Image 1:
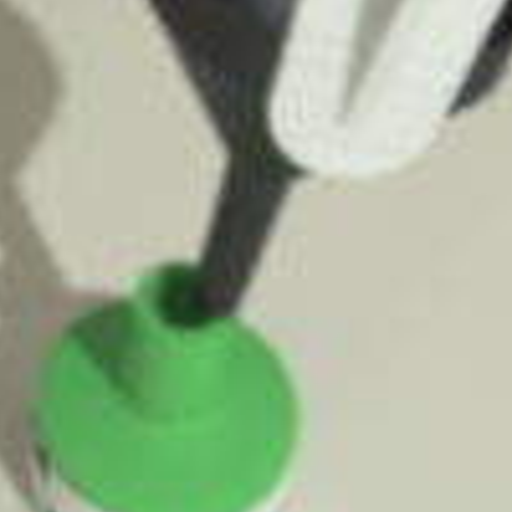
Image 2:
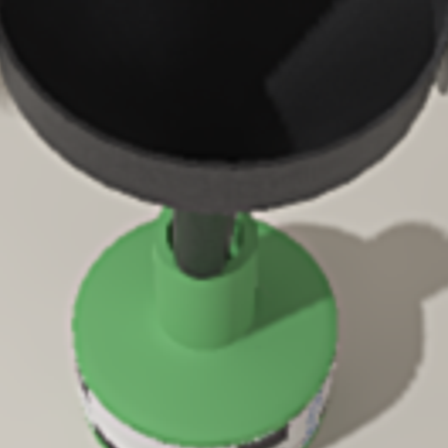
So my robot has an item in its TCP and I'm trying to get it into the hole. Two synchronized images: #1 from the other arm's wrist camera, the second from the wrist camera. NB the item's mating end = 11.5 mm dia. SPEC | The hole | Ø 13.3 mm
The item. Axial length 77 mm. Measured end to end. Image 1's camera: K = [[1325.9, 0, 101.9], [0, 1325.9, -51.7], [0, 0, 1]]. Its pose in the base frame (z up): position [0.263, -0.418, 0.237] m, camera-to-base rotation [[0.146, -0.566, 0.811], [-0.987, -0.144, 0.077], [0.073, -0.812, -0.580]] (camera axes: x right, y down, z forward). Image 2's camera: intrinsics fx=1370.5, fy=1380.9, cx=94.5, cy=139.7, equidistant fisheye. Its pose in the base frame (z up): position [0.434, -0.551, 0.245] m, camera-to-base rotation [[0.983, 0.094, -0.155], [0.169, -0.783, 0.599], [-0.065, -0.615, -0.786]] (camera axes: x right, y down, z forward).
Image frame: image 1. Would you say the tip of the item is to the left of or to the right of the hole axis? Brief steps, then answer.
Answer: Tip at [214, 299], hole at [183, 300]
Gap along the axis ≈ 1.6 mm
Pushed straight in, it lands at [213, 305]
Its miss has a component of 30.3 px to the right
Scale that way ≈ 5.76 px/mm
Offset = 30.3 / 5.76 = 5.3 mm
Answer: Right
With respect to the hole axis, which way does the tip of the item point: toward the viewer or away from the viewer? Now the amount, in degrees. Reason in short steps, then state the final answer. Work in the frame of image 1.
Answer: If it were straight, the item would be seen about 41° from end-on
It's seen about 44° from end-on
Its upper end leans 44 - 41 = 3° away from the viewer, so its tip points toward the viewer
Answer: Toward, 3 degrees
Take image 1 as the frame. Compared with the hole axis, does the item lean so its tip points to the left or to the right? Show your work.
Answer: Tip at [214, 299]
30 mm back along its center line: [258, 174]
If it were straight, that would be at [237, 176]
The difference has a component of 20.6 px to the right
At about 6.25 px/mm, that's 20.6 / 6.25 = 3.3 mm
Its upper end leans asin(3.3 / 30) = 6° that way, so its tip points to the left
Answer: Left
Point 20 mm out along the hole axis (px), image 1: [196, 221]
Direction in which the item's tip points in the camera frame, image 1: [-0.19, 0.82, 0.54]
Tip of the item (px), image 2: [201, 254]
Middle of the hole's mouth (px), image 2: [205, 233]
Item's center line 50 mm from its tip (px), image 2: [213, 86]
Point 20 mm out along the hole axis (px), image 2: [205, 161]
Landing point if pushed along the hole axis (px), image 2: [201, 260]
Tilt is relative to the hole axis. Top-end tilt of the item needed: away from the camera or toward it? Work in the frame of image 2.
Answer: The top end needs tilting 7° away from the camera.
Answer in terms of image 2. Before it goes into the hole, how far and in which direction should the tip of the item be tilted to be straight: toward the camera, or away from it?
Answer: 7° toward the camera
